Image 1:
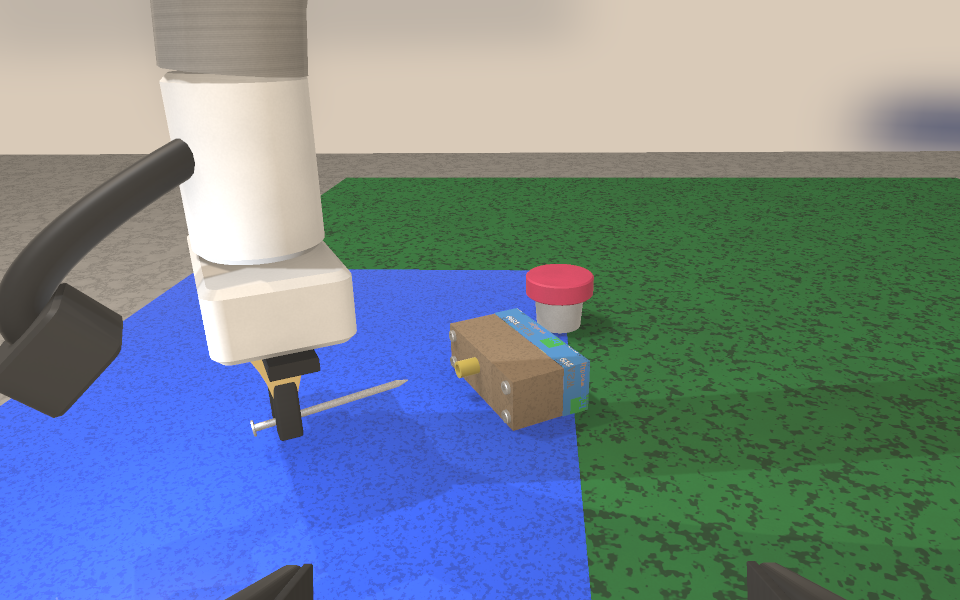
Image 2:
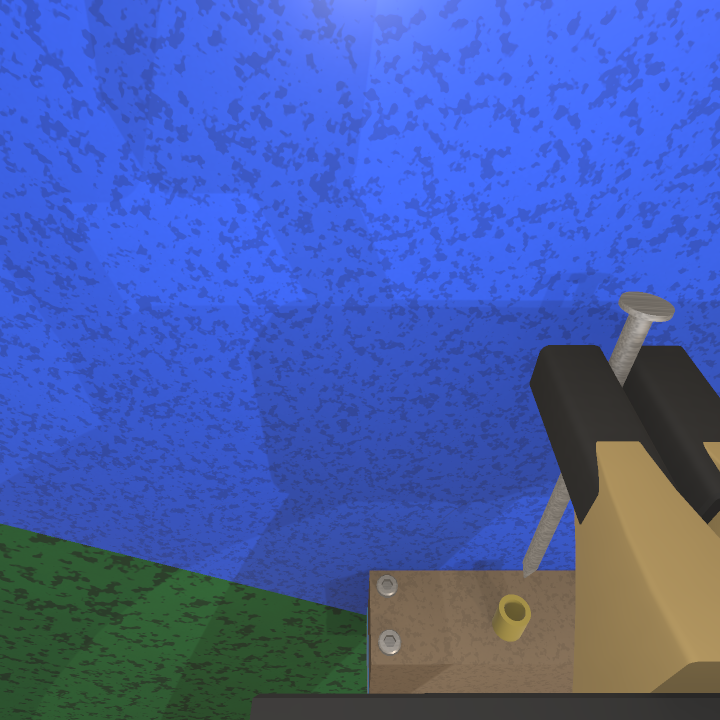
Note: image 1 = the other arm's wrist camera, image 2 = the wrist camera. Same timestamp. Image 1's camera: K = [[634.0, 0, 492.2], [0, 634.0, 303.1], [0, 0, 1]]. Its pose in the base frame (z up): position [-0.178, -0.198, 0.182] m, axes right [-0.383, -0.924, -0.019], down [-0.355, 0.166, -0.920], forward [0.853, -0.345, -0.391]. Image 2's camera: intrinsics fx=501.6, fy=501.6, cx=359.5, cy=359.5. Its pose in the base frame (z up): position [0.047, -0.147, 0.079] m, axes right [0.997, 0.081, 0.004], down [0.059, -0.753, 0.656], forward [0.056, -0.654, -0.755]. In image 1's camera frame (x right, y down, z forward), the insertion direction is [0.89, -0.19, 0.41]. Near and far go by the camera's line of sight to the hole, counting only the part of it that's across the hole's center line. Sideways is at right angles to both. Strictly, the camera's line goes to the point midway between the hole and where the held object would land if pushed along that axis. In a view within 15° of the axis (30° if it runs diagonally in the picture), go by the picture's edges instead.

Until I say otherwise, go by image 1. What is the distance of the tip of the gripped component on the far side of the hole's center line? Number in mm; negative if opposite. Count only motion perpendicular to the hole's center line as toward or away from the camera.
-6.5

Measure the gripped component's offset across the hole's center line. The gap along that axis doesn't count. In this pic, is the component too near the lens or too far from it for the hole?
Too near

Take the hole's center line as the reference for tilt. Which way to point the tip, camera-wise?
Away from the camera.

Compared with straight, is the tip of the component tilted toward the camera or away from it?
The tip is tilted 6° toward the camera.

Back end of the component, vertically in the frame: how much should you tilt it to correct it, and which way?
3°, up
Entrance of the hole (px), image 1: (457, 370)
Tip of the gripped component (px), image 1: (407, 380)
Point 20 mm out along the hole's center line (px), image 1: (422, 378)
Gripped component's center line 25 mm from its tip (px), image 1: (359, 395)
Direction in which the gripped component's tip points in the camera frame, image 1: [0.91, -0.26, 0.32]
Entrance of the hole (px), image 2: (514, 610)
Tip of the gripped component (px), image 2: (524, 577)
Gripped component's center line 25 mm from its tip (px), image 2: (554, 511)
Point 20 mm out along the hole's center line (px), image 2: (531, 577)
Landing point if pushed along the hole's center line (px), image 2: (501, 626)
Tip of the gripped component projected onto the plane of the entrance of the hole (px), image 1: (461, 366)

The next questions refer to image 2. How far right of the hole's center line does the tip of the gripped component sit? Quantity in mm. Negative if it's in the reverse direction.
-1.4

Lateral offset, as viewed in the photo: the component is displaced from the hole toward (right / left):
Left
